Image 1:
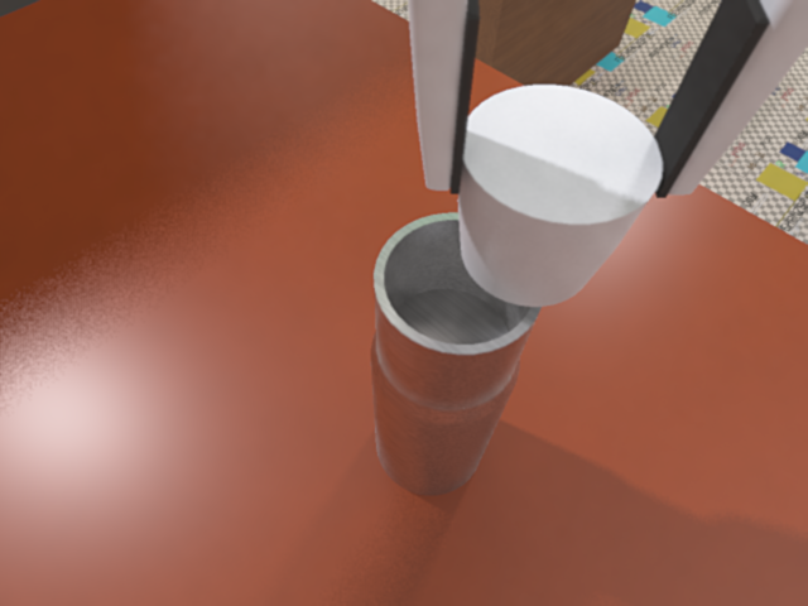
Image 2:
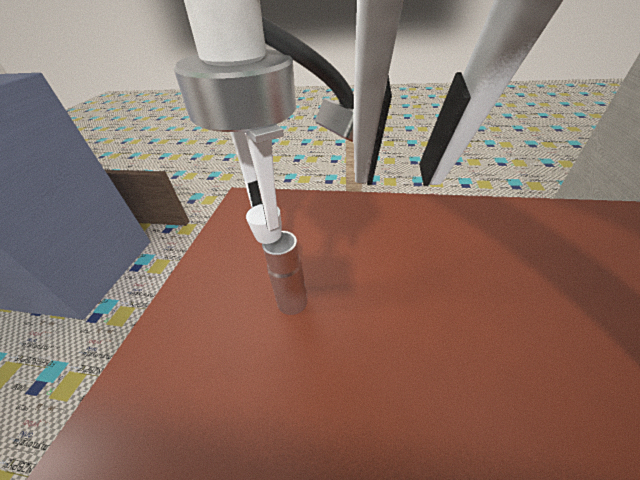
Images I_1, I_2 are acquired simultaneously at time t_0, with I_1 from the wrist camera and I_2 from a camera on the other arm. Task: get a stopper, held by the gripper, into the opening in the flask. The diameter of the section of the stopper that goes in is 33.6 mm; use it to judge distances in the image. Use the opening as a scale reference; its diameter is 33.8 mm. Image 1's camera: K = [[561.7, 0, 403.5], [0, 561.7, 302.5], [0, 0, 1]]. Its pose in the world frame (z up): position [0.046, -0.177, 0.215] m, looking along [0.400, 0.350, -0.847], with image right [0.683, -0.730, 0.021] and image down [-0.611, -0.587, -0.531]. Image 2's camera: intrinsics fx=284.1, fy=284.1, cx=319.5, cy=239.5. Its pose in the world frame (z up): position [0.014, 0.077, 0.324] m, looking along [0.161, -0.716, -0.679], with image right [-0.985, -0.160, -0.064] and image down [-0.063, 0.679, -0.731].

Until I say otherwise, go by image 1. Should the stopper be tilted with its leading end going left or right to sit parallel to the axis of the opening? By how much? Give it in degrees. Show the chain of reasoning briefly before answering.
Leading end at (526, 251)
20 mm back along its center line: (547, 187)
If it were straight, that would be at (547, 188)
The difference has a component of 0.6 px left
At about 5.27 px/mm, that's 0.6 / 5.27 = 0.1 mm
Its rear end leans asin(0.1 / 20) = 0° that way
Final answer: 0°

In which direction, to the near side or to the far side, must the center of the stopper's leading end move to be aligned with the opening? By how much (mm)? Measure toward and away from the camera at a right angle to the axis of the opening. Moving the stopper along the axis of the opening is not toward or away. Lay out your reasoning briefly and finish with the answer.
Image 1: leading end at (526, 251), opening at (459, 277)
Image 2: leading end at (268, 234), opening at (279, 242)
Let g be the gap along the axis, d the offset away from image 1's camera, and s the offset to the right in image 1
s ≈ 12.9 mm
In image 1 it looks 8.4 mm out along the axis: 0.58 g + 0.81 d - 0.07 s = 8.4
In image 2 it looks 10.9 mm out along the axis: 0.74 g - 0.03 d + 0.67 s = 10.9
Solving: g = 3.4 mm, d = 9.0 mm
Final answer: 9.0 mm to the near side

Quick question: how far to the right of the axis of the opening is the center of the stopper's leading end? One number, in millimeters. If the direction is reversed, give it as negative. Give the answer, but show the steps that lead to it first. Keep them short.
Leading end at (526, 251), opening at (459, 277)
Gap along the axis ≈ 3.5 mm
Pushed straight in, it lands at (523, 260)
Its miss has a component of 57.7 px right
Scale that way ≈ 4.47 px/mm
Offset = 57.7 / 4.47 = 12.9 mm
Final answer: +12.9

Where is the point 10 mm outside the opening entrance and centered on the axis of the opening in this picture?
(464, 250)

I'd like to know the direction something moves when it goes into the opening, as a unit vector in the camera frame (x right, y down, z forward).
[-0.02, 0.53, 0.85]

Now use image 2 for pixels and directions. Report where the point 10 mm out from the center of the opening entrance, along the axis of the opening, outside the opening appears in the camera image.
(277, 235)

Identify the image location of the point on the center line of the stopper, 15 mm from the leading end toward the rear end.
(266, 224)

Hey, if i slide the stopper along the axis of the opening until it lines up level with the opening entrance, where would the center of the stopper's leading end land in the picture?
(269, 237)
